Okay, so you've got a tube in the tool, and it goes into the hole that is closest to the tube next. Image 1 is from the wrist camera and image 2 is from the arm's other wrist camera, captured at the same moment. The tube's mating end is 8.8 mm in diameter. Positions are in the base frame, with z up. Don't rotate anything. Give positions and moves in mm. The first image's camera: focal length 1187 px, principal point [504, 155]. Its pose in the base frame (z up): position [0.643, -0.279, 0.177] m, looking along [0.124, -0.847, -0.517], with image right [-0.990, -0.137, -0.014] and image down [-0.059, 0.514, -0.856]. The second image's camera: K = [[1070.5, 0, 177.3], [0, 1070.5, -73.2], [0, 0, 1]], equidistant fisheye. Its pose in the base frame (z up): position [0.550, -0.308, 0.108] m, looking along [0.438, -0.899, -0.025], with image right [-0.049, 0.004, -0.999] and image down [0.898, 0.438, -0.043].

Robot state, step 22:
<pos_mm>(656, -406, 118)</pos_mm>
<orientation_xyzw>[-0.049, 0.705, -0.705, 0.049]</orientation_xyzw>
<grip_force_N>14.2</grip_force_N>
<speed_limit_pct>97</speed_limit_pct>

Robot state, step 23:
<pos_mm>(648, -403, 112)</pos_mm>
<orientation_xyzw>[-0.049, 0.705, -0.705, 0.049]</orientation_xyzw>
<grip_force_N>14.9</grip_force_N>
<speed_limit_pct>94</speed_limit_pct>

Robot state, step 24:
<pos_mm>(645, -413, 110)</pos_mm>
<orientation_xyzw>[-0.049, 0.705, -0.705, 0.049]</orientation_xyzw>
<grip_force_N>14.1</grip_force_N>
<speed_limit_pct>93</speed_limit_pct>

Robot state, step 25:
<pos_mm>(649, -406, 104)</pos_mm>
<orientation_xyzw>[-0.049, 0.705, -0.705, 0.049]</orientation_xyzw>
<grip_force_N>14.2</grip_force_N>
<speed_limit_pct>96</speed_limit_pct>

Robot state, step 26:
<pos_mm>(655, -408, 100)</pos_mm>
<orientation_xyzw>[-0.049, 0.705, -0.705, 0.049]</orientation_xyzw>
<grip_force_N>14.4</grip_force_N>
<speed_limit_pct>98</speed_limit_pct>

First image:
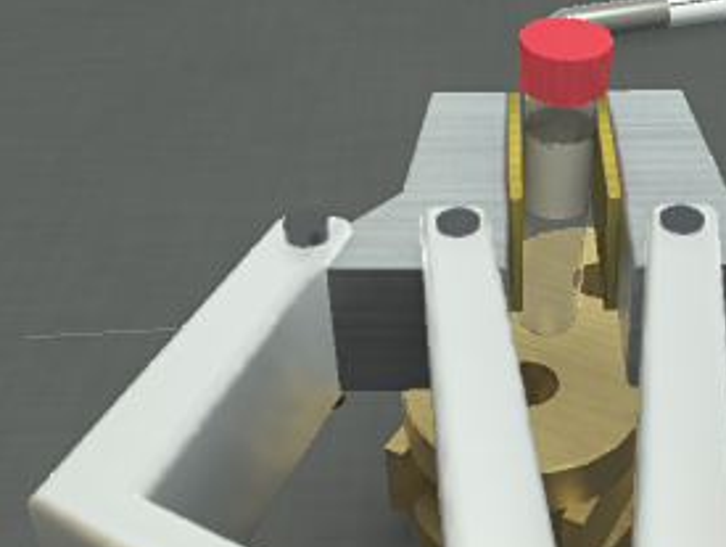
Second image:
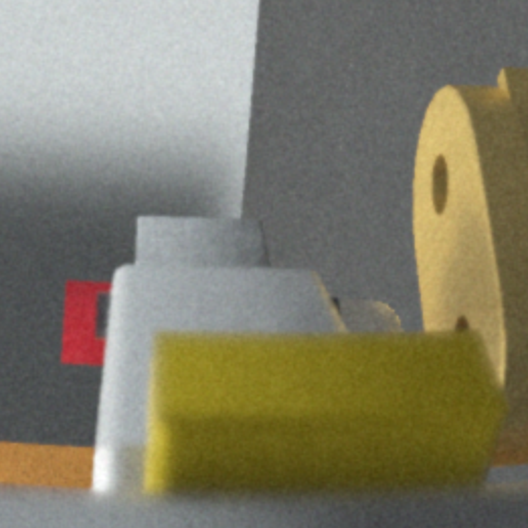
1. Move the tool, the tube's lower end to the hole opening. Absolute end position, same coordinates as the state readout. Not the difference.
(658, -407, 91)
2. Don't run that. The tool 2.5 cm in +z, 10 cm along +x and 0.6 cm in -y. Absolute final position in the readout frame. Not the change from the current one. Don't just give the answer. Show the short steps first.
Now at (655, -408, 100)
Move by (100, -6, 25)
x: 655 + 100 = 755
y: -408 - 6 = -414
z: 100 + 25 = 125
Answer: (755, -414, 125)
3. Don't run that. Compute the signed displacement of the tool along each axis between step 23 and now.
(7, -5, -12)
